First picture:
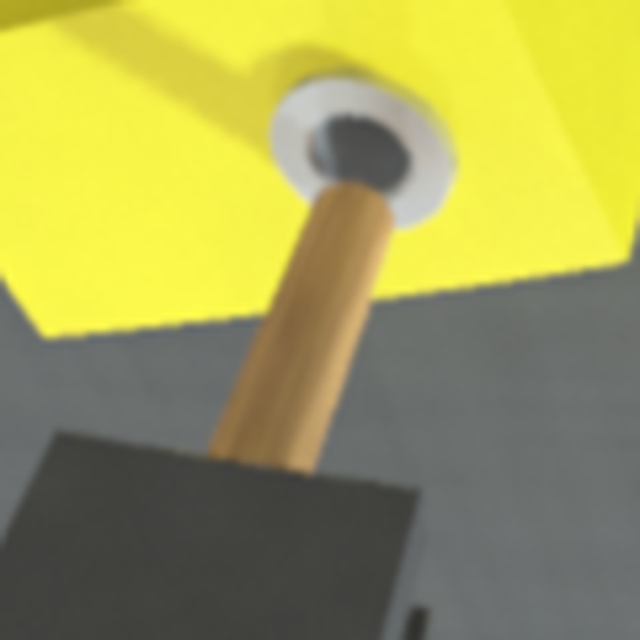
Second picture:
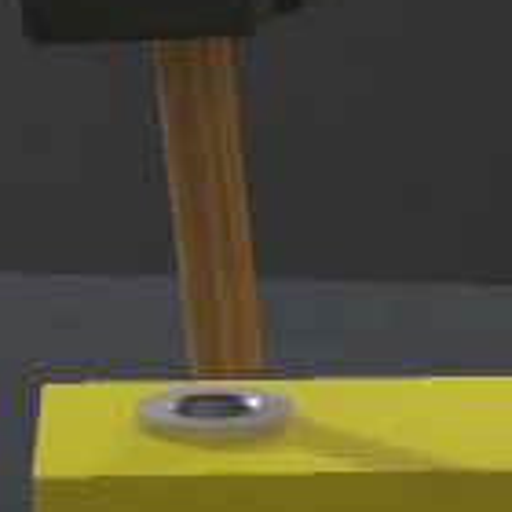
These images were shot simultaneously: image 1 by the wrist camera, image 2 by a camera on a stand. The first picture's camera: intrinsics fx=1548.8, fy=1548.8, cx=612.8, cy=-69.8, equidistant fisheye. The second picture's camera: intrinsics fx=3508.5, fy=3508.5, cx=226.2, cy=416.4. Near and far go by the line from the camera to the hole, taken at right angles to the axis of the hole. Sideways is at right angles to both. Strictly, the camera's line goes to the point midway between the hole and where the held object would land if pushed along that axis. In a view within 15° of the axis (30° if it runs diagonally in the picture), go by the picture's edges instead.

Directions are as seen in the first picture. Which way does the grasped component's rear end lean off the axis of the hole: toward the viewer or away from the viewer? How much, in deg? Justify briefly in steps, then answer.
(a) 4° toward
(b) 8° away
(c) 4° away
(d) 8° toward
Tip at (354,213)
20 mm back along its center line: (280,406)
If it were straight, that would be at (257,410)
The difference has a component of 13.3 px toward the viewer
At about 9.16 px/mm, that's 13.3 / 9.16 = 1.5 mm
Its rear end leans asin(1.5 / 20) = 4° that way, so its tip points away from the viewer
Answer: a
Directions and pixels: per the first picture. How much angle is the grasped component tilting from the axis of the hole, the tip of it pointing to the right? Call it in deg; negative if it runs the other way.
-3
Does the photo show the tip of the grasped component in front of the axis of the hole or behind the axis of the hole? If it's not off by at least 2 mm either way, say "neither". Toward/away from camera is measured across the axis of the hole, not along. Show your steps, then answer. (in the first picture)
The first picture: tip at (354,213), hole at (359,158)
The second picture: tip at (227,371), hole at (214,405)
Let g be the gap along the axis, d the offset away from the first picture's camera, and s the offset to the right in the first picture
s ≈ 1.5 mm
In the first picture it looks 3.7 mm out along the axis: 0.69 g + 0.72 d - 0.01 s = 3.7
In the second picture it looks 3.0 mm out along the axis: 0.97 g + 0.18 d + 0.19 s = 3.0
Solving: g = 2.2 mm, d = 3.0 mm
Answer: behind
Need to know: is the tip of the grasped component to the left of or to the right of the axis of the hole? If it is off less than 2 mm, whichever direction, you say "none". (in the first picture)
none
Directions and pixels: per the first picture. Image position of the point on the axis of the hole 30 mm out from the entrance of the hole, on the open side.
(203,465)
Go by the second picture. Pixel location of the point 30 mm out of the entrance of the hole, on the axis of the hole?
(209,64)
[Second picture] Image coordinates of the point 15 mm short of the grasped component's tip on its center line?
(209,205)
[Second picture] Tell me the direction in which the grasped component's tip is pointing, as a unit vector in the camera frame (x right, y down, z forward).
[0.10, 0.96, 0.27]
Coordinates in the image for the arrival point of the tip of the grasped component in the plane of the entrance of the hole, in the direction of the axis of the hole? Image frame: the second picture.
(227,396)
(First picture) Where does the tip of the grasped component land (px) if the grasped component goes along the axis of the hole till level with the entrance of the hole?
(364,194)
